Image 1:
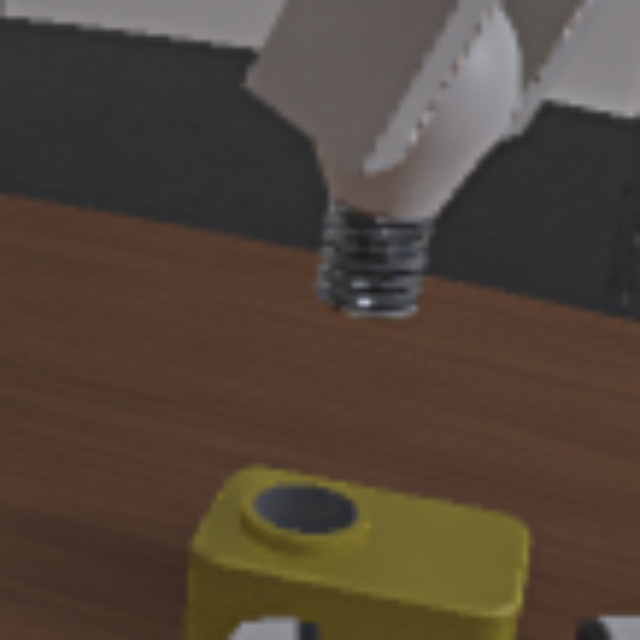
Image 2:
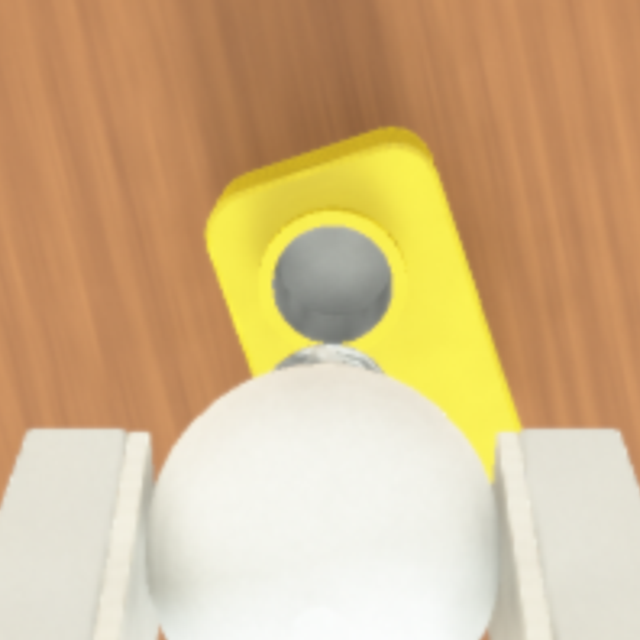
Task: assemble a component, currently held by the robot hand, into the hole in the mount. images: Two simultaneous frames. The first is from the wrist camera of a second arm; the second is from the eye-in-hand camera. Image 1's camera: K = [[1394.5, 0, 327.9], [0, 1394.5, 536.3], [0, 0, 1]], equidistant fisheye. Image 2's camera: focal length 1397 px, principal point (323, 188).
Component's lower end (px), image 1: (365, 301)
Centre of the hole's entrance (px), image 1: (306, 508)
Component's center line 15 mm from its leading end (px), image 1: (381, 212)
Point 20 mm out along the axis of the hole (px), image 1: (319, 402)
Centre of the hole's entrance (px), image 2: (332, 285)
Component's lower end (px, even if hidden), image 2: (327, 406)
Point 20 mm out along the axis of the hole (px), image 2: (329, 319)
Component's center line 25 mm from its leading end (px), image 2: (324, 490)
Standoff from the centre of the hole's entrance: 0.0395 m
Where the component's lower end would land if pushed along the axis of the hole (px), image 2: (334, 323)
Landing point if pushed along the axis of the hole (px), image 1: (336, 518)

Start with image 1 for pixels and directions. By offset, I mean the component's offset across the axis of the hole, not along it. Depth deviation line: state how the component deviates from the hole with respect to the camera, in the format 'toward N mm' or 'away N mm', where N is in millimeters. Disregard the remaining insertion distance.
toward 2.4 mm

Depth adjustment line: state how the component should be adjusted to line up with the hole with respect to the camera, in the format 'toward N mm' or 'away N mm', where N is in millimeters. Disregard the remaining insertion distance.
away 2.4 mm

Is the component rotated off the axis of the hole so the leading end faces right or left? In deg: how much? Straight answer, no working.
2° left

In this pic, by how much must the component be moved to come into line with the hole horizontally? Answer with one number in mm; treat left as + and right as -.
+5.4 mm
